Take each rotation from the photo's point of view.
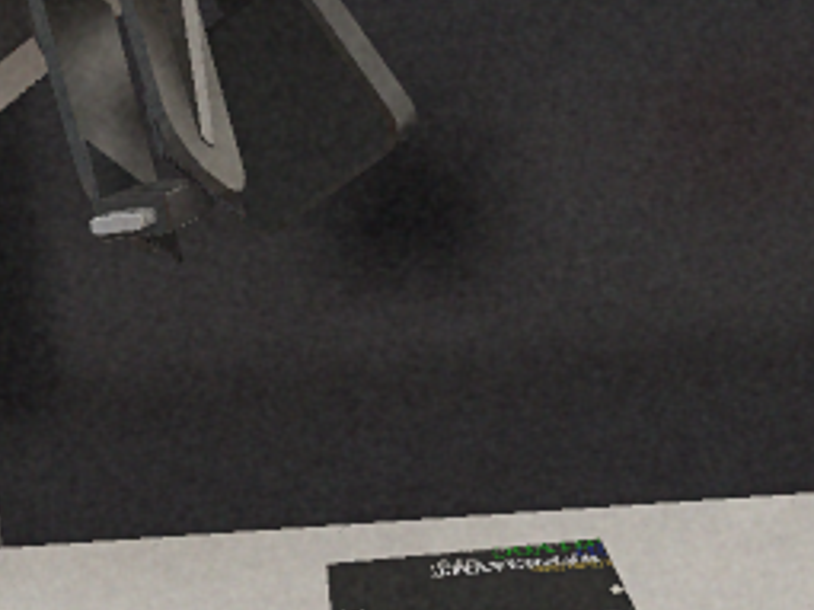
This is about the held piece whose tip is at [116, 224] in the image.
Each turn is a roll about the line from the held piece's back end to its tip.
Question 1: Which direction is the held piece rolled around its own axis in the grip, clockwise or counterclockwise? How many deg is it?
clockwise, 28°
